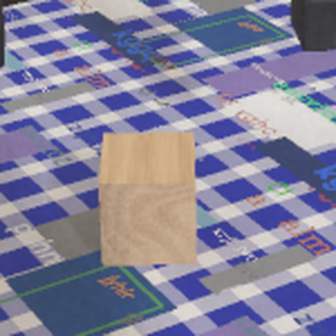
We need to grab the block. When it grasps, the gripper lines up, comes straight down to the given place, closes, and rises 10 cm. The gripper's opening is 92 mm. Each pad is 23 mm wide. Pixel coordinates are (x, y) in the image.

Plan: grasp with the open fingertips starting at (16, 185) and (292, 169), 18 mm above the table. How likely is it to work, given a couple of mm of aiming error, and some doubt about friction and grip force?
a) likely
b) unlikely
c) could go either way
a
